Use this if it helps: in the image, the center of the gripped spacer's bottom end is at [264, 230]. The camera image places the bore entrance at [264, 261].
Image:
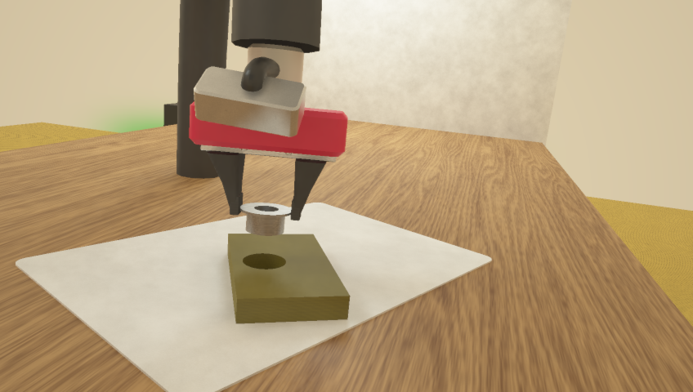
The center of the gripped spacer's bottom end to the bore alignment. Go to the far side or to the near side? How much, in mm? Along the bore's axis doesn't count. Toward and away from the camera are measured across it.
Can't tell exactly from this view: probably between 11 mm to the near side and 1 mm to the near side. A closer look or another angle would help.
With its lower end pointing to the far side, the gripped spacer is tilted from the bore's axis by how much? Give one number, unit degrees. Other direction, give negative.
-3
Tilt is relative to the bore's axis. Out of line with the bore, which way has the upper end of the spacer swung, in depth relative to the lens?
Away from the lens
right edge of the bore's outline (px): [286, 261]
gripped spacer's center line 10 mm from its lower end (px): [265, 218]
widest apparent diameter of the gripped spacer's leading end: 38 px
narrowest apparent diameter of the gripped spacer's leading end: 10 px
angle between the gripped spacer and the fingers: 1°
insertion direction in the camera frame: [-0.09, 0.97, 0.24]
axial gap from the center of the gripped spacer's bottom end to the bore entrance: 26 mm
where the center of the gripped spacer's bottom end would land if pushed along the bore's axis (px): [263, 259]
